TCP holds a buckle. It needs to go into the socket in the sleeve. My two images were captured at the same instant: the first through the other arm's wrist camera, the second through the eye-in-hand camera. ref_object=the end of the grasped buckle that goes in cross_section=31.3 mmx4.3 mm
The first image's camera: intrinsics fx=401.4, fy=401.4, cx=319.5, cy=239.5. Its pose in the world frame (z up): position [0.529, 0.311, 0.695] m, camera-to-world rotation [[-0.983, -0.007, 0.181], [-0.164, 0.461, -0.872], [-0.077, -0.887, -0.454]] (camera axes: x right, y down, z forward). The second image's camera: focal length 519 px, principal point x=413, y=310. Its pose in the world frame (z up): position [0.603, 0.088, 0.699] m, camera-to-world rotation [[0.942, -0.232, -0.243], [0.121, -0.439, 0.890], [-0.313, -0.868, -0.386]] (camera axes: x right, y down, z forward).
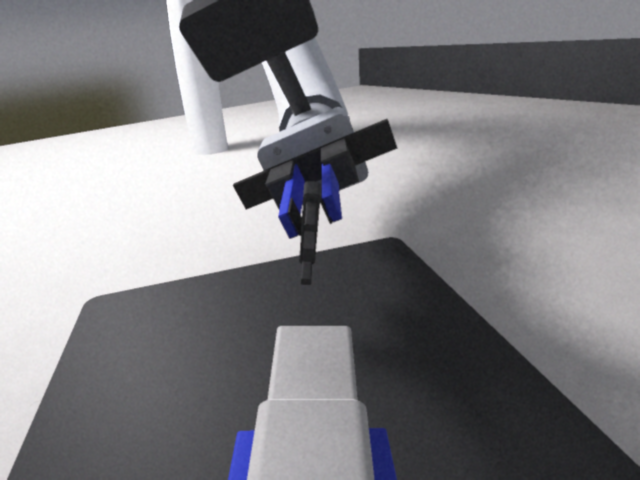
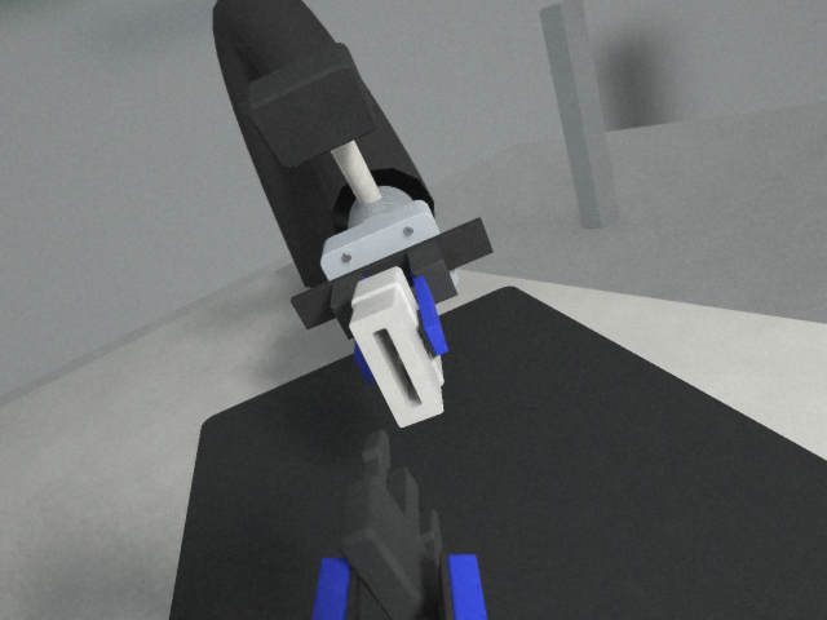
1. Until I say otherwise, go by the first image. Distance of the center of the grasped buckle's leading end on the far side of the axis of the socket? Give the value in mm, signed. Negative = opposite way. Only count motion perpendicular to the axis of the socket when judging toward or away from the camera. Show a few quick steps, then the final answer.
The first image: leading end at x=308, y=256, socket at x=314, y=390
The second image: leading end at x=403, y=478, socket at x=397, y=369
Let g be the gap along the axis, d the offset away from the first image's camera, and s the offset to the right in the first image
s ≈ -3.6 mm
In the first image it looks 49.1 mm out along the axis: 0.77 g - 0.63 d - 0.01 s = 49.1
In the second image it looks 25.1 mm out along the axis: 0.46 g + 0.79 d + 0.41 s = 25.1
Solving: g = 61.8 mm, d = -2.3 mm
Answer: -2.3
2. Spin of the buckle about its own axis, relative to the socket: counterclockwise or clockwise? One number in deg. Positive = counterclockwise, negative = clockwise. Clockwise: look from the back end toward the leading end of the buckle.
+4
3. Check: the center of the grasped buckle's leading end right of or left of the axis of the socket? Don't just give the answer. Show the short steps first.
Leading end at x=308, y=256, socket at x=314, y=390
Gap along the axis ≈ 61.7 mm
Pushed straight in, it lands at x=301, y=384
Its miss has a component of 13.7 px left
Scale that way ≈ 3.86 px/mm
Offset = 13.7 / 3.86 = 3.5 mm
Answer: left
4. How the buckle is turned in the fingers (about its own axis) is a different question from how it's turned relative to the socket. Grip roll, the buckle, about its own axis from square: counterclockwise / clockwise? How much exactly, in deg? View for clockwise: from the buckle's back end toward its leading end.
counterclockwise, 28°
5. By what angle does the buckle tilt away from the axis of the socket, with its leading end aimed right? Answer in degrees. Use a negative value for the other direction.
0
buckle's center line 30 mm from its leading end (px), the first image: x=309, y=220
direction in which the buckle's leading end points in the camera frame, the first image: [0.00, 0.50, -0.86]
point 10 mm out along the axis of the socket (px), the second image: x=397, y=383
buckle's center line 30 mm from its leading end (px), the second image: x=402, y=587
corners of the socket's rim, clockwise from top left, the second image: x=371, y=333, x=386, y=327, x=422, y=404, x=409, y=409
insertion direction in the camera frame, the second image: [-0.01, -0.35, 0.94]
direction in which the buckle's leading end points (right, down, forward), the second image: [-0.01, -0.35, 0.94]
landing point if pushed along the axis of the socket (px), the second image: x=404, y=361
